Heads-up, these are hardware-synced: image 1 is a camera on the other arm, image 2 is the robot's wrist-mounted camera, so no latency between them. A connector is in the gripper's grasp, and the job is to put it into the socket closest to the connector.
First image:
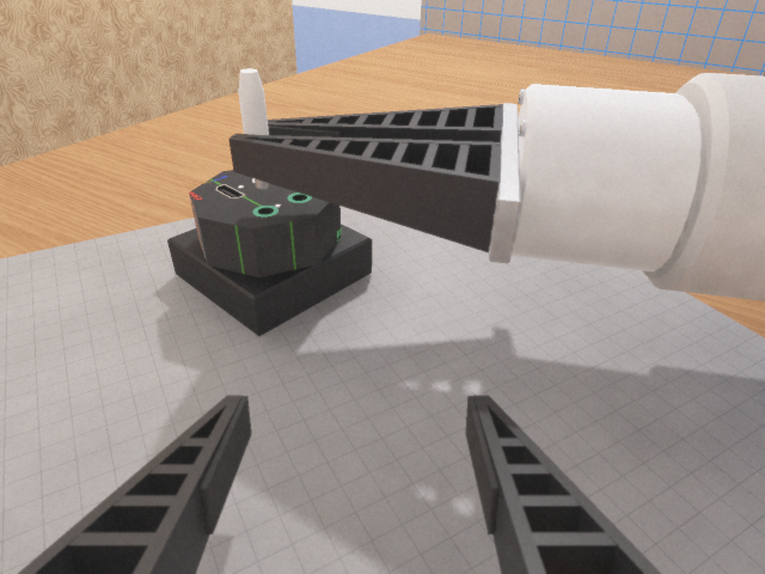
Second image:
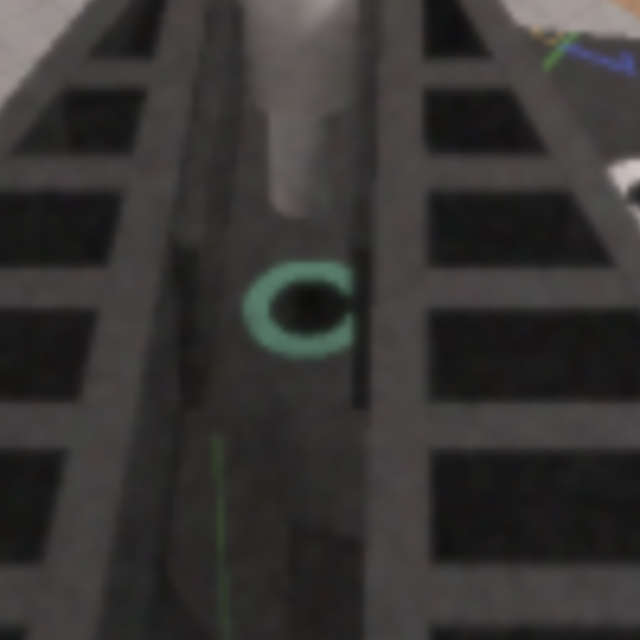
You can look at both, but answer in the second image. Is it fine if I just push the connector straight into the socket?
Yes. It's lined up and straight, so push it straight in.
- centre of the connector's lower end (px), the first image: [262, 187]
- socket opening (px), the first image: [265, 211]
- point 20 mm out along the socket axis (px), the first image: [259, 163]
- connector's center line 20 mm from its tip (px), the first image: [256, 136]
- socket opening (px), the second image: [309, 307]
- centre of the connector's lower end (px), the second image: [306, 201]
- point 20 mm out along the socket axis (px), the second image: [304, 91]
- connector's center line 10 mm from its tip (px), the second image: [304, 91]
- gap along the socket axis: 10.1 mm
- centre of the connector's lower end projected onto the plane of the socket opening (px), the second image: [309, 307]
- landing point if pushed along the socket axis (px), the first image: [265, 211]
